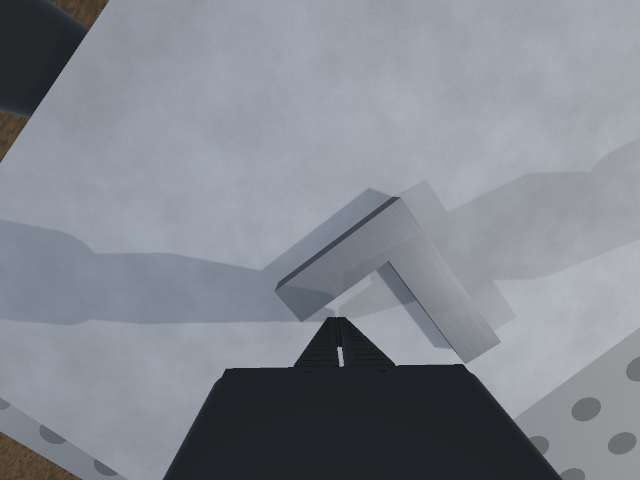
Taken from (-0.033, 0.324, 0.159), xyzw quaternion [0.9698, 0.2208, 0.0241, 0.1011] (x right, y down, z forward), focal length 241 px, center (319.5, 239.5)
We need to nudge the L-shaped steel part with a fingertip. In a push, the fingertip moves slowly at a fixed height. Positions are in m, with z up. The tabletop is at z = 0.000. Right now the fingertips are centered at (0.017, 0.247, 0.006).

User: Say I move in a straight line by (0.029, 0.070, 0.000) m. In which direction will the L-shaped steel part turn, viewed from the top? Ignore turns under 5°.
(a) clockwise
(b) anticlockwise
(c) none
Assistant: c

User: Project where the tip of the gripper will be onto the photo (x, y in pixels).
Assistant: (422, 252)

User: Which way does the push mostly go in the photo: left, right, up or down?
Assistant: right

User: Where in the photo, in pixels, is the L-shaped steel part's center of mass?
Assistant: (393, 278)

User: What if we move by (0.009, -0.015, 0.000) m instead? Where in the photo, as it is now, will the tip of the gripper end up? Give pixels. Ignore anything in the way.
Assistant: (338, 344)

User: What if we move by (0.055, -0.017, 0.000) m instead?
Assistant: (393, 370)
